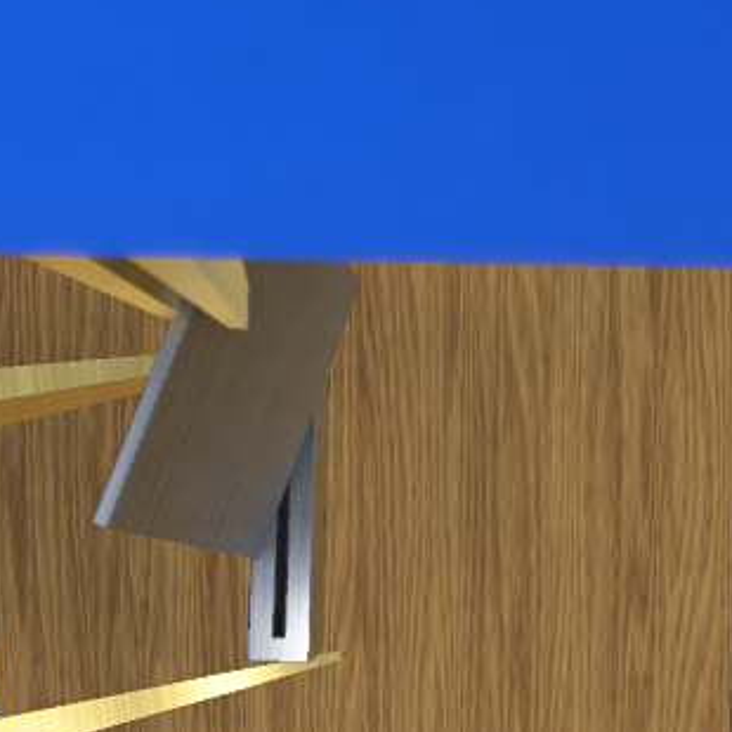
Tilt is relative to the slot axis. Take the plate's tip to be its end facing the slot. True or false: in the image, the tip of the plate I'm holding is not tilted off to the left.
True

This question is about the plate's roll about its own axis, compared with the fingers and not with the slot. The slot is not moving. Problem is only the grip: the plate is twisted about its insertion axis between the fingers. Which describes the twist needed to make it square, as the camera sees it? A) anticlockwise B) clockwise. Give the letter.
A

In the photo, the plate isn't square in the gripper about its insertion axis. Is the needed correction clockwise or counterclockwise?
Counterclockwise

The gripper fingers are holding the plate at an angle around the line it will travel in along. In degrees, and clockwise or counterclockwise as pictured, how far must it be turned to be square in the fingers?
18 degrees, counterclockwise

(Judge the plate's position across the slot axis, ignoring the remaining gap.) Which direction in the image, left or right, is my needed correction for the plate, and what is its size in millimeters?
Left, 5.6 mm

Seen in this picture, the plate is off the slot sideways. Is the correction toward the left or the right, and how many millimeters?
Toward the left, 5.6 mm

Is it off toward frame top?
Yes

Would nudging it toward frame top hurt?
Yes

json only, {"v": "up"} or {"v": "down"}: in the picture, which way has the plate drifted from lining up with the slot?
{"v": "up"}

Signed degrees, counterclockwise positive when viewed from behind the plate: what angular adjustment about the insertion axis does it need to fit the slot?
+18

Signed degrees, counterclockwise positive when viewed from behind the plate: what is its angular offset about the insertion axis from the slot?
-18
